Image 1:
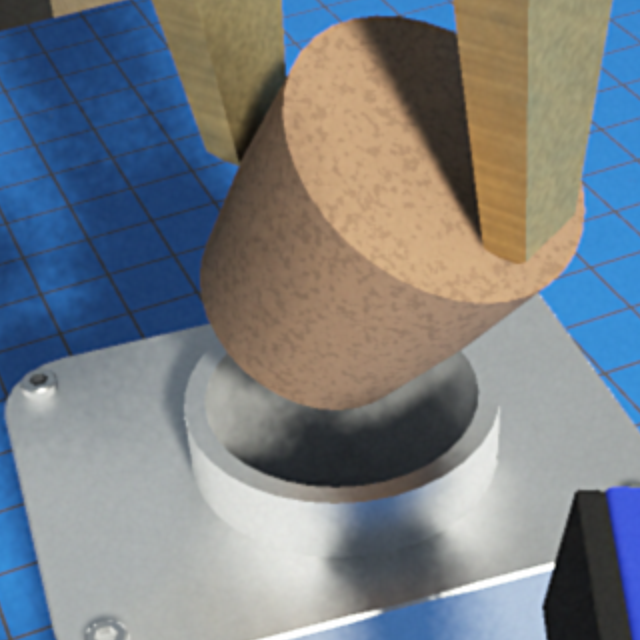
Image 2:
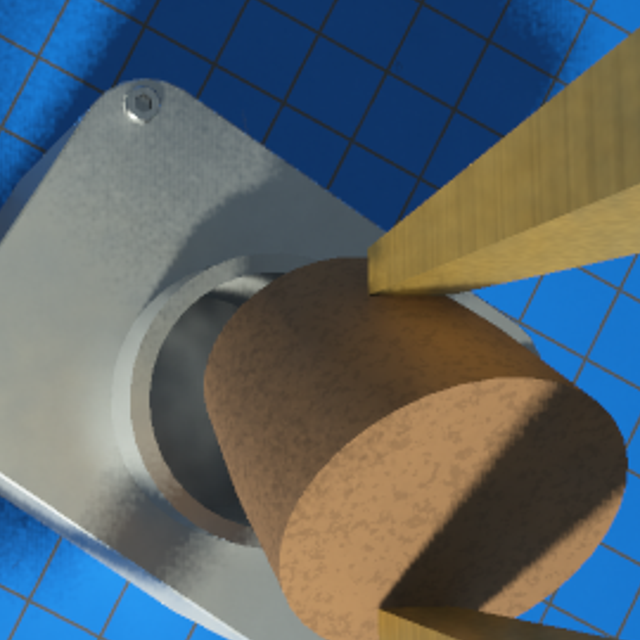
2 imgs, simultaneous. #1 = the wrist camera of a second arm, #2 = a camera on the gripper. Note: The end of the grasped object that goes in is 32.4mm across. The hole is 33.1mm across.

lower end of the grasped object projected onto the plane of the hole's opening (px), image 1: [316, 376]
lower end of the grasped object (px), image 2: [320, 364]
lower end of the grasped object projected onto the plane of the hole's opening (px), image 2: [280, 368]
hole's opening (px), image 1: [340, 392]
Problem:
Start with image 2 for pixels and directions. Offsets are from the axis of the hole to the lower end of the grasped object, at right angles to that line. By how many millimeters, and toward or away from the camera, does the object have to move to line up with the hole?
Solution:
0.9 mm toward the camera.
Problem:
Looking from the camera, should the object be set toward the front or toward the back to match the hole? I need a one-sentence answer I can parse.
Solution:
It should be set toward the front.
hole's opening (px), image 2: [275, 400]
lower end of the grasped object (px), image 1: [312, 301]
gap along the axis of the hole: 0.0115 m
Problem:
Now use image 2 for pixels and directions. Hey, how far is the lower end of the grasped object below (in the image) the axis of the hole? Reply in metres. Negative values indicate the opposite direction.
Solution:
-0.0042
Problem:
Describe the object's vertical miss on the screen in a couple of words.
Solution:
Too far up
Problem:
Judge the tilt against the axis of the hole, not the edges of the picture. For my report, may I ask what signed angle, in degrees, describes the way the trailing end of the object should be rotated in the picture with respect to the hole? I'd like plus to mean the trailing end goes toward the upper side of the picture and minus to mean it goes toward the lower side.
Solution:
+34°
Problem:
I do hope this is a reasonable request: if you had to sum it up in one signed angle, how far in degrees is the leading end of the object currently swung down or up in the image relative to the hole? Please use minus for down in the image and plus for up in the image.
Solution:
+34°
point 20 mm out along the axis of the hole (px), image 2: [349, 398]
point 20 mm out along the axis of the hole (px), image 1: [333, 256]
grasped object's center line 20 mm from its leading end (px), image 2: [401, 464]
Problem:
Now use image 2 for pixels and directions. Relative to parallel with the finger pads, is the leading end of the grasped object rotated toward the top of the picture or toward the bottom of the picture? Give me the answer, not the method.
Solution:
up
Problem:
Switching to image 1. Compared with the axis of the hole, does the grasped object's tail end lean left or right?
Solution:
right
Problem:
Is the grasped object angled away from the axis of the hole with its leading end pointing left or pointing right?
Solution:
left
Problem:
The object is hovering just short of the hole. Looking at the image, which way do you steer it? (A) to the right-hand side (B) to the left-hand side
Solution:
A
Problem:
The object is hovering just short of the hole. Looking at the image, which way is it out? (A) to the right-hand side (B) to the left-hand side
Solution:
B
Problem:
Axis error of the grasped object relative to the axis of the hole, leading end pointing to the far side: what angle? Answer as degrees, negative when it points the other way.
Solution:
22
